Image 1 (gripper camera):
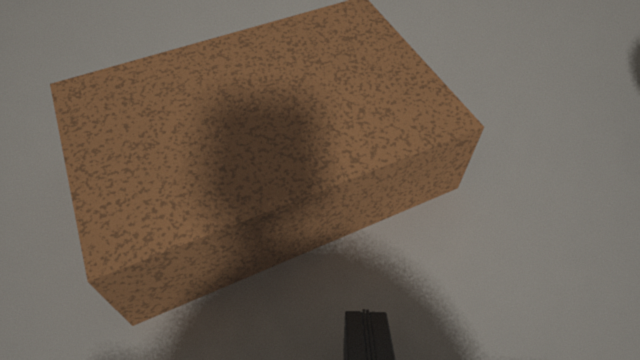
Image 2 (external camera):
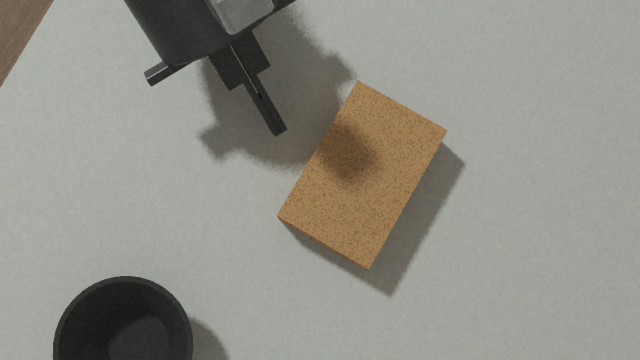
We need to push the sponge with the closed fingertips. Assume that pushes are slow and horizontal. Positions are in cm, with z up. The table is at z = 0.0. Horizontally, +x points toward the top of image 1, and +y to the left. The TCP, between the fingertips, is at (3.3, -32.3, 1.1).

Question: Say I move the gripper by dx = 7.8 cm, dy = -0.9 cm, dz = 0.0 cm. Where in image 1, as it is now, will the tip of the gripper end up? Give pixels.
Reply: (377, 103)

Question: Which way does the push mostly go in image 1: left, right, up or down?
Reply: up

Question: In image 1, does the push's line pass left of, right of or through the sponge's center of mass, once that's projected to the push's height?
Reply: Right of it

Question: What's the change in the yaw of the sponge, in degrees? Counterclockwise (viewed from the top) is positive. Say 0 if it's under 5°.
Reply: 32

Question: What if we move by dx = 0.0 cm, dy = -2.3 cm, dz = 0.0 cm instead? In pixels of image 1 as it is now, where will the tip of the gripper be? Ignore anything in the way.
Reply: (458, 329)

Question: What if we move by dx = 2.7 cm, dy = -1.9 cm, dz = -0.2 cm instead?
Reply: (425, 236)
